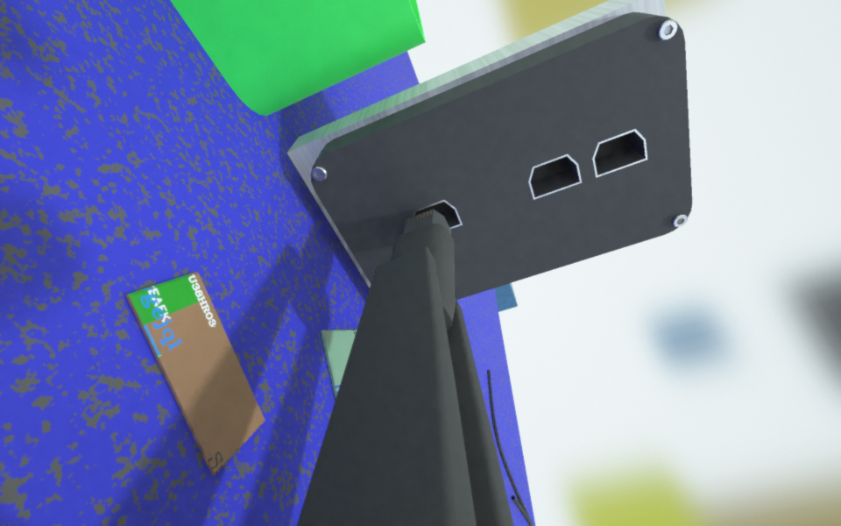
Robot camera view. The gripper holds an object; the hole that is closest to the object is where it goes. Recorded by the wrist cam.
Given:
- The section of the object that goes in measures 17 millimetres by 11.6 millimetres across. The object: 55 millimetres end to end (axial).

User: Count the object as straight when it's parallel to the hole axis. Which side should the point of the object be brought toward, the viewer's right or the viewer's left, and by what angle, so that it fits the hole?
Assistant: The viewer's left, 3.5°
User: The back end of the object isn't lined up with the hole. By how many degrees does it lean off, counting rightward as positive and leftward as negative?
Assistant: -3.5°
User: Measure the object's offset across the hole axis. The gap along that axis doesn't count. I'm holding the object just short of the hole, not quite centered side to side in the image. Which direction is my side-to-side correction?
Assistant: Rightward.
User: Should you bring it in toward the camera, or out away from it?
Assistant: In toward the camera
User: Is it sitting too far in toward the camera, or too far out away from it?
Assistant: Too far out away from it
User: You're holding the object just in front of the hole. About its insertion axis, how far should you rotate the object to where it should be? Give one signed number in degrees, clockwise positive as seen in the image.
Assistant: +3.2°
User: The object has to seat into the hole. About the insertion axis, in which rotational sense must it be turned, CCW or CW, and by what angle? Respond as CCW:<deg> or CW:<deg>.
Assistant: CW:3.2
